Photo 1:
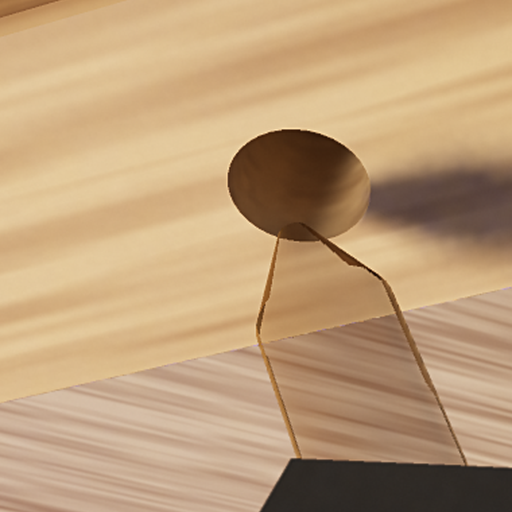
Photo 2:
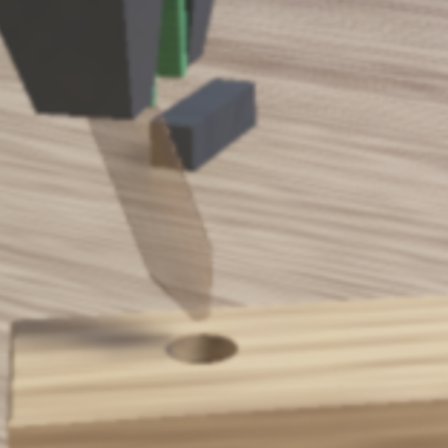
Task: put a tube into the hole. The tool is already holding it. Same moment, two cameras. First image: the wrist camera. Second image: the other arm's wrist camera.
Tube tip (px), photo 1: (294, 235)
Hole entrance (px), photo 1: (299, 187)
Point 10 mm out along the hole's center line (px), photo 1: (283, 287)
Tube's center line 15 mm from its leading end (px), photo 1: (357, 398)
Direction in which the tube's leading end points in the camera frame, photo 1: [-0.34, -0.71, 0.62]
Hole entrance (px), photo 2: (202, 349)
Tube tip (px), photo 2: (202, 318)
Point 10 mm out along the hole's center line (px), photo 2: (200, 279)
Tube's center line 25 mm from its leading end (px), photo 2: (133, 141)
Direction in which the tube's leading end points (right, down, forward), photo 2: [0.34, 0.88, 0.34]
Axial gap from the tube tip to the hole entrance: 4.1 mm
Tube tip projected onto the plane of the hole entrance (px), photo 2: (203, 346)
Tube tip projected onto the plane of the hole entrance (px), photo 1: (300, 196)

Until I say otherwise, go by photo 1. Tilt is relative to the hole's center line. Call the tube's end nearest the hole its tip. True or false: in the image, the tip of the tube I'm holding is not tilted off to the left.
False

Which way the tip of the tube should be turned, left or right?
It should be turned to the right.

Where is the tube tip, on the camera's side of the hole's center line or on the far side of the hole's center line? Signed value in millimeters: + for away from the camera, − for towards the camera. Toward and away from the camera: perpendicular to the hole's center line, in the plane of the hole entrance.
0.8

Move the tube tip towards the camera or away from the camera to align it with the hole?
Towards

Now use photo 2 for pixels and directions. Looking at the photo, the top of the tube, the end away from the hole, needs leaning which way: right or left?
right
